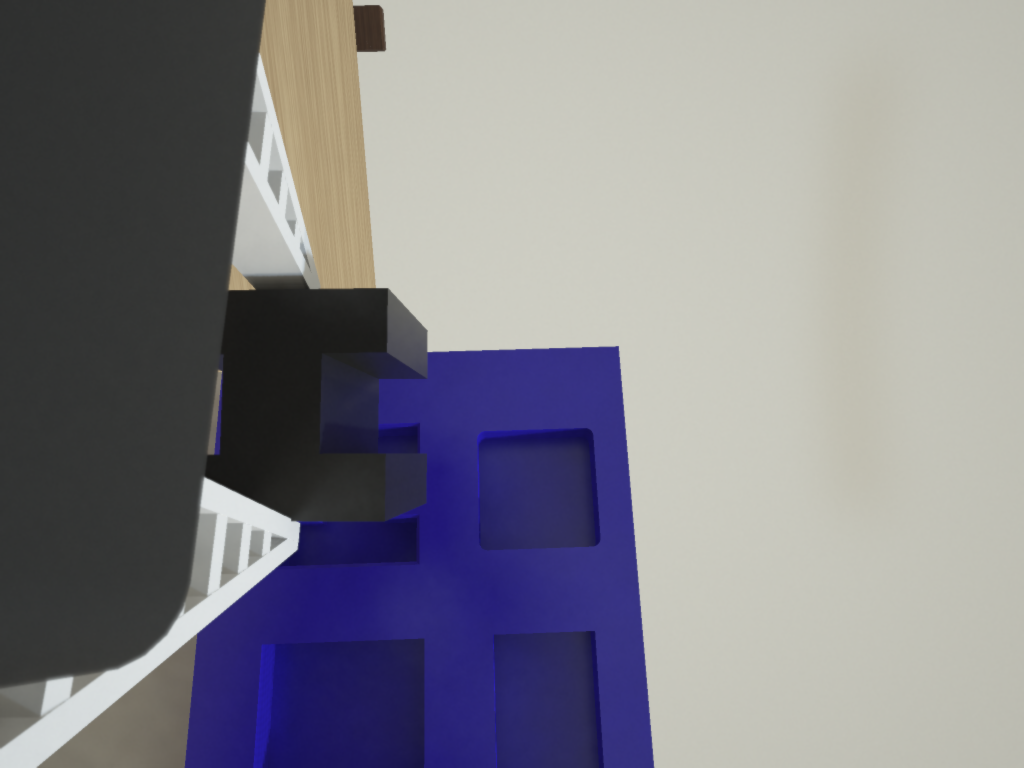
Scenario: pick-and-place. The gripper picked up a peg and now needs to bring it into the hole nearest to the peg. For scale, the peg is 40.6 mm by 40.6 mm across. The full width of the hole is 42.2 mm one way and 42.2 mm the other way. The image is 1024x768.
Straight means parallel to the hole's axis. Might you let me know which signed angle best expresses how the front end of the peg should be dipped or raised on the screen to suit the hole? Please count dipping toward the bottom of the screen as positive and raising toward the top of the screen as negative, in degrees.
+11.6°
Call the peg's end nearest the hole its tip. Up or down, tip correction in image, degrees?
Down 11.6°
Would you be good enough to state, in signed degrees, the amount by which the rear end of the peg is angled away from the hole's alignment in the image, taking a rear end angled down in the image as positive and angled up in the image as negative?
+11.6°
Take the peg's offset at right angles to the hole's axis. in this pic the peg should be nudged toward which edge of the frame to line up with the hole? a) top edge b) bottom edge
b
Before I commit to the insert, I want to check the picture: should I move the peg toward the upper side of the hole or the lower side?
Move it toward the lower side in the picture.
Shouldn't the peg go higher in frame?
No
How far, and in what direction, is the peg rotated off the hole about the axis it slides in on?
1.8 degrees clockwise
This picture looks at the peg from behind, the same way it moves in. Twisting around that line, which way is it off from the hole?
Clockwise.
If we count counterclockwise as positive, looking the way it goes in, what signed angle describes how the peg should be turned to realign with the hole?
1.8°
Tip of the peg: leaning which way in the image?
Right
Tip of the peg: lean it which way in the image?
Left
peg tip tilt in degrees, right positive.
2.6
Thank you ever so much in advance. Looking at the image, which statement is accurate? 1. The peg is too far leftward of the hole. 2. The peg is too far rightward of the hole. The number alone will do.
2
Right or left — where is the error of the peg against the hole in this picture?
Right
